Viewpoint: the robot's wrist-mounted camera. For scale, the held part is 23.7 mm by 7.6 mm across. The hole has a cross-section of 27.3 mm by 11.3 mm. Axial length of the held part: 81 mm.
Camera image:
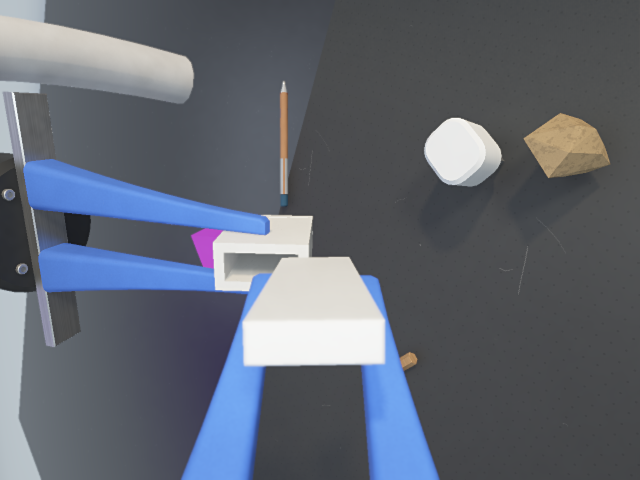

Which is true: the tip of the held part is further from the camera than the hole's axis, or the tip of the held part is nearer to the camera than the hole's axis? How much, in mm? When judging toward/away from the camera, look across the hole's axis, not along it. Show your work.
Leading end at (315, 267), hole at (261, 267)
Gap along the axis ≈ 3.8 mm
Pushed straight in, it lands at (316, 264)
Its miss has a component of 17.2 px nearer to the camera
Scale that way ≈ 2.56 px/mm
Offset = 17.2 / 2.56 = 6.7 mm
=> nearer, 6.7 mm

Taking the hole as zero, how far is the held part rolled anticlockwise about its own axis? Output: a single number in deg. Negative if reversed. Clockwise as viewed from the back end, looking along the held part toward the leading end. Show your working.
Across its leading end, its midline runs from (283, 268) to (347, 267)
Matched to the hole, that would run from (283, 267) to (347, 268)
So it's rolled about 2° anticlockwise
=> 2

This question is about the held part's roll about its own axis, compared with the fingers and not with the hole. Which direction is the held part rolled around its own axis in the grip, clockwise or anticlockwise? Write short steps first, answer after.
Across its leading end, its midline runs from (283, 268) to (347, 267)
Square in the fingers, that would run from (283, 267) to (347, 268)
So it's rolled about 2° anticlockwise
=> anticlockwise

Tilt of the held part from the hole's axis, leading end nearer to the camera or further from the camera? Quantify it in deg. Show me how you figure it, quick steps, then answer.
If it were straight, the held part would be seen about 21° from end-on
It's seen about 9° from end-on
Its back end leans 21 - 9 = 12° nearer to the camera, so its leading end points further from the camera
=> further, 12°

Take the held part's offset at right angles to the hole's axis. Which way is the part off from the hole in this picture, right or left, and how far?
Right, 19.1 mm

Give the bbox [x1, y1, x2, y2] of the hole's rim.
[223, 252, 298, 283]

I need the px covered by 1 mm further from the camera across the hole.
2.5

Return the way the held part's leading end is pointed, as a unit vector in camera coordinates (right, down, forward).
[-0.01, -0.09, 1.00]

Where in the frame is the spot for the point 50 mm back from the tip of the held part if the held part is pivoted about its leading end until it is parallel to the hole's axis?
(309, 339)
